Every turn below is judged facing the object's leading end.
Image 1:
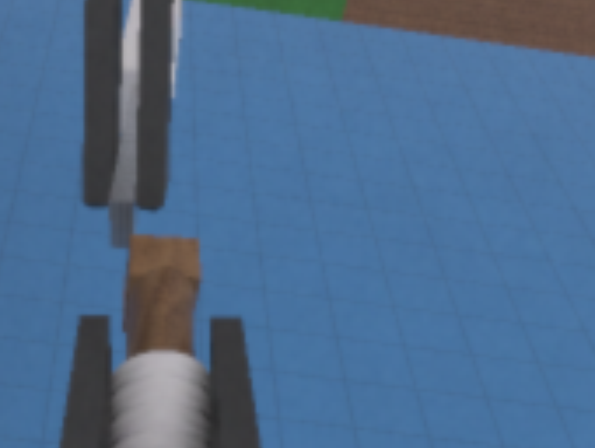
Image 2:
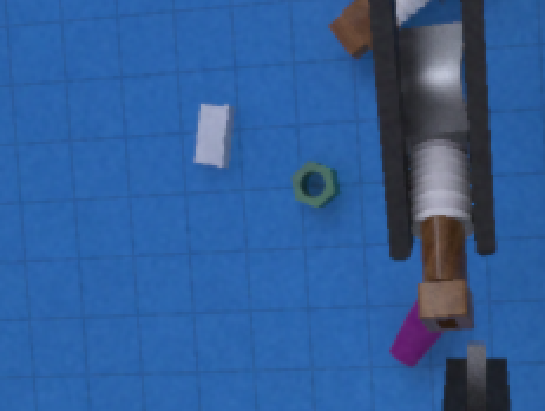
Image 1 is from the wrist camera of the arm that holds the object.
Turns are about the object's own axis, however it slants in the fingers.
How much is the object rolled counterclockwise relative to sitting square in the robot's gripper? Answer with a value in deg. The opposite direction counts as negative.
5
